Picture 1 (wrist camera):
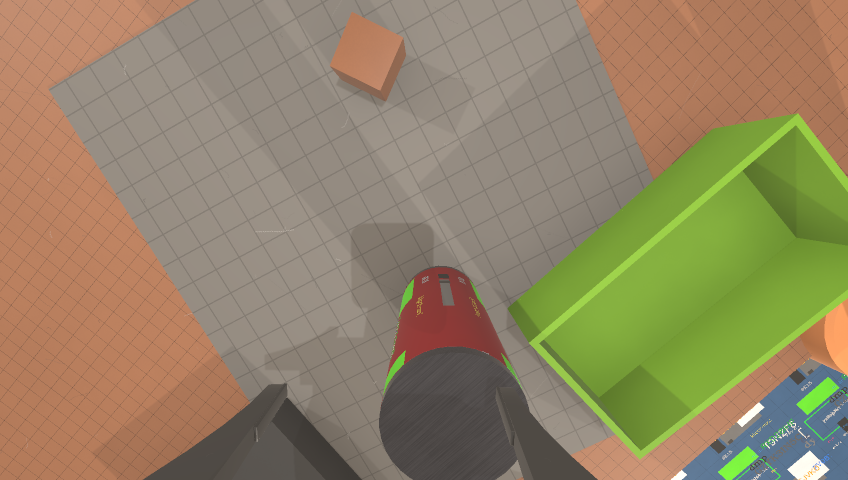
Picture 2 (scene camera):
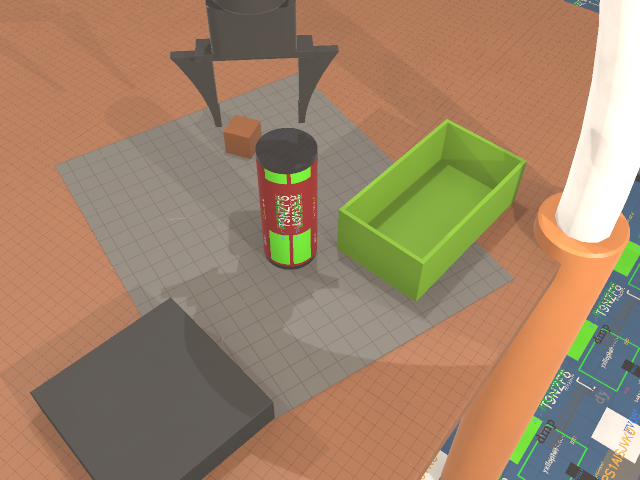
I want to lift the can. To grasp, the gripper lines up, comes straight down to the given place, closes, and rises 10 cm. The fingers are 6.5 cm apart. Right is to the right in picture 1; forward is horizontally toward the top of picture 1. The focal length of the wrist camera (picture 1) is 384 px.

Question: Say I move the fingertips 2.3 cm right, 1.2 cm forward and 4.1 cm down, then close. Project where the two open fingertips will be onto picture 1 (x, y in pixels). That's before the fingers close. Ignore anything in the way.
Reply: [377, 309] and [536, 311]

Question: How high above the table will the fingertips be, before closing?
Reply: 10.5 cm

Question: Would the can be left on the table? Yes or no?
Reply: Yes

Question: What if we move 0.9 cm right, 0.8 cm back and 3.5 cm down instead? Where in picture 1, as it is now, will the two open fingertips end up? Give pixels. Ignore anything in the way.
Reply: [342, 361] and [502, 363]

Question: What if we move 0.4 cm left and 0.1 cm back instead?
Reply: [274, 392] and [482, 395]

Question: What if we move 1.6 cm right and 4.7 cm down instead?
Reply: [362, 330] and [512, 333]
